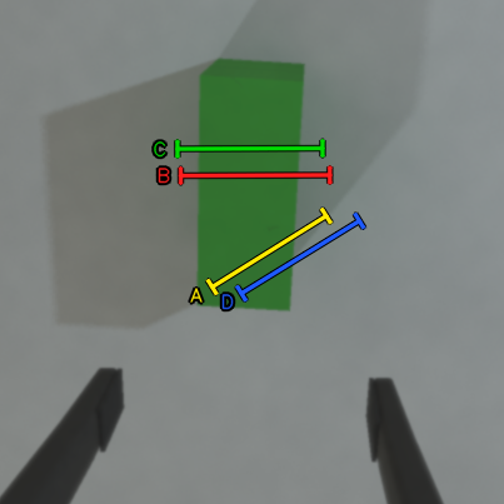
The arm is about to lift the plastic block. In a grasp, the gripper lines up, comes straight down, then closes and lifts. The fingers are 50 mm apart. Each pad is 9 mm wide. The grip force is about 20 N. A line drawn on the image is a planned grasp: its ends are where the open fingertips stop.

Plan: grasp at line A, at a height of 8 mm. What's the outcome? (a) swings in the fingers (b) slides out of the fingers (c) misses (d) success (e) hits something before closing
b
